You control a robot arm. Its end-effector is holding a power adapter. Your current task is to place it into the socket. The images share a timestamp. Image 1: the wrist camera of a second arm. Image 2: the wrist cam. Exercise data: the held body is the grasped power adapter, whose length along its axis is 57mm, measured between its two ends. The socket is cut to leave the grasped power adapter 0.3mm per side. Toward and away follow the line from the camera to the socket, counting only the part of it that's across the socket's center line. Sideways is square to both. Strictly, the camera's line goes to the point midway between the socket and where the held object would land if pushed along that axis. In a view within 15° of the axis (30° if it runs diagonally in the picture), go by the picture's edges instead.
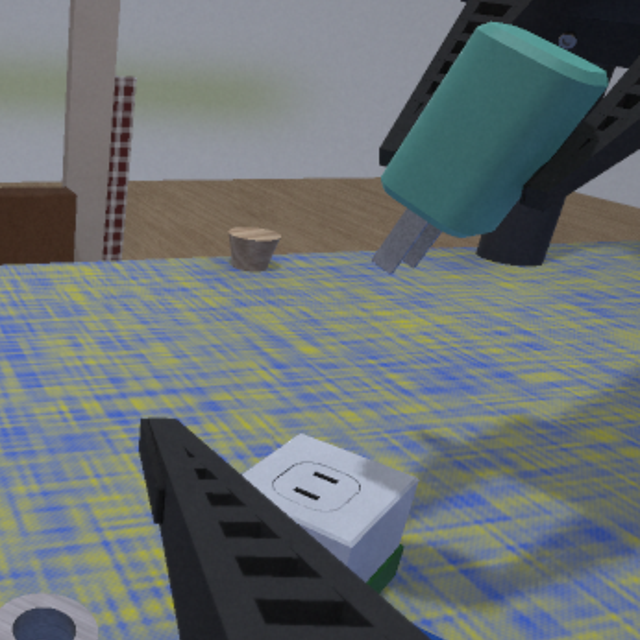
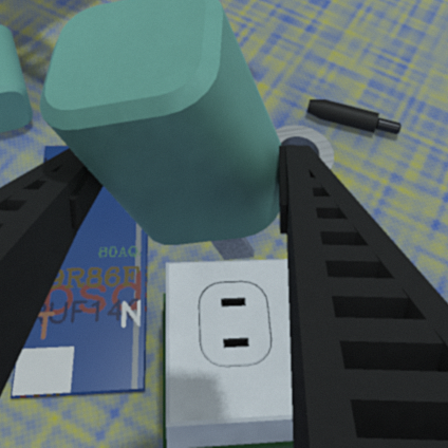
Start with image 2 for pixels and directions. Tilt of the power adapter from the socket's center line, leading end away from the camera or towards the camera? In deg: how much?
Away, 5°

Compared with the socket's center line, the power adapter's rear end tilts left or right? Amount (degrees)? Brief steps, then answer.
Leading end at (240, 228)
50 mm back along its center line: (145, 77)
If it were straight, that would be at (266, 61)
The difference has a component of 117.2 px left
At about 6.63 px/mm, that's 117.2 / 6.63 = 17.7 mm
Its rear end leans asin(17.7 / 50) = 21° that way, so its leading end points right
Answer: Left, 21°

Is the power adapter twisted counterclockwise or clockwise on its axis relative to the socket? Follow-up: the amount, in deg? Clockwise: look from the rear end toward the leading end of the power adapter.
Clockwise, 6°

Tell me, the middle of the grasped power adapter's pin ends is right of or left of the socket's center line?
Left

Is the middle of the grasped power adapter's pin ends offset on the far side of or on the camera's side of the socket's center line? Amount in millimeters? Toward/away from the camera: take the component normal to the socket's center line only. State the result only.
Camera's side, 7.6 mm

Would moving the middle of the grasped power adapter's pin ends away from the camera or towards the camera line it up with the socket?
Away
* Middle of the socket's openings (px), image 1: (316, 485)
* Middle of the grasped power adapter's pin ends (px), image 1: (393, 264)
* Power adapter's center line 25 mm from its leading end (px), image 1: (453, 179)
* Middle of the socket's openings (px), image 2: (234, 322)
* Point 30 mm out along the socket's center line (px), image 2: (242, 277)
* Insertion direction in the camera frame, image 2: [-0.10, 0.61, 0.79]
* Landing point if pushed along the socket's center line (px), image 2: (222, 345)
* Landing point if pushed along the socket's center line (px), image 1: (338, 482)

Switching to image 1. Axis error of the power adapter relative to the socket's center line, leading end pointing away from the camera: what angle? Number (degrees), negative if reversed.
7

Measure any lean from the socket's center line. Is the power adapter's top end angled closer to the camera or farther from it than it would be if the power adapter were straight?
It's angled closer to the camera.

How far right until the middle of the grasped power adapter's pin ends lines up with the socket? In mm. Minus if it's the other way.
-6.0

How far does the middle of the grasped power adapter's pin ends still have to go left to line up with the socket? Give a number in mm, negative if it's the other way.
6.0
